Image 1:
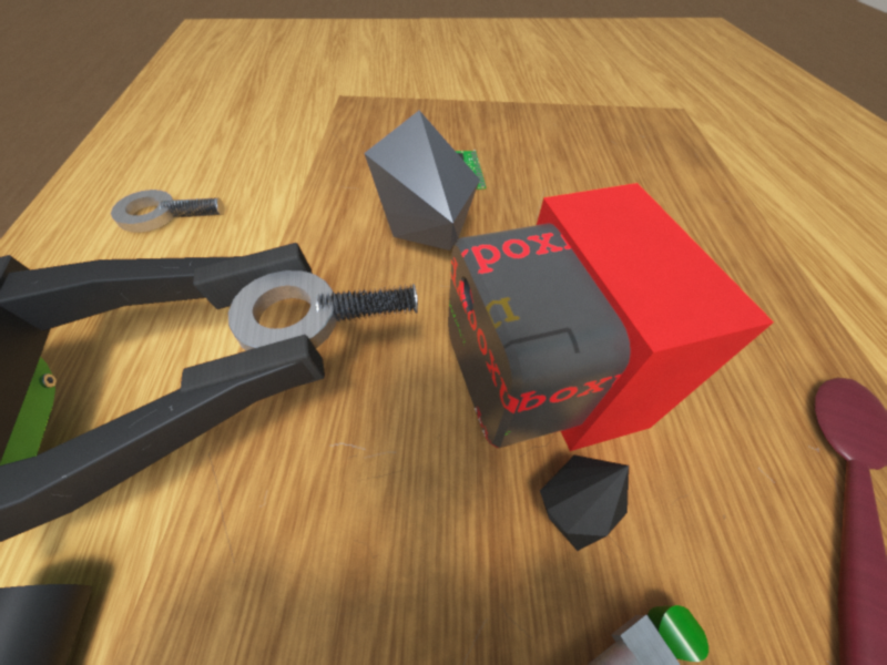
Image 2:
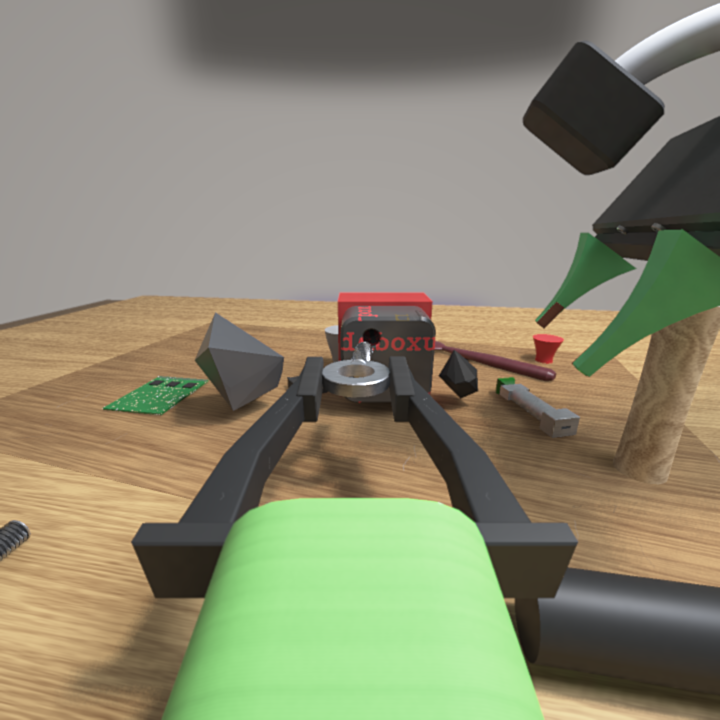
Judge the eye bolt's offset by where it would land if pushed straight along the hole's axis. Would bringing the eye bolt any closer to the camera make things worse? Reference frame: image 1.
No
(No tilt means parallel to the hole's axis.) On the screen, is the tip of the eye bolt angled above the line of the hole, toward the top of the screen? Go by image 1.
No
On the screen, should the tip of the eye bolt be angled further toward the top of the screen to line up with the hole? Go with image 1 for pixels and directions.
Yes
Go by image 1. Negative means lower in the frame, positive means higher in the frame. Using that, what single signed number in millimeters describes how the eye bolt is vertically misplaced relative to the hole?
+2.0 mm
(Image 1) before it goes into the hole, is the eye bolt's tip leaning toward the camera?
yes
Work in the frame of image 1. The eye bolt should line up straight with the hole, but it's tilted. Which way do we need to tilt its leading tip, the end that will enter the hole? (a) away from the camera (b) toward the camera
a
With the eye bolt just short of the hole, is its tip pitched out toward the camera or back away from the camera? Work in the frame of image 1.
Out toward the camera
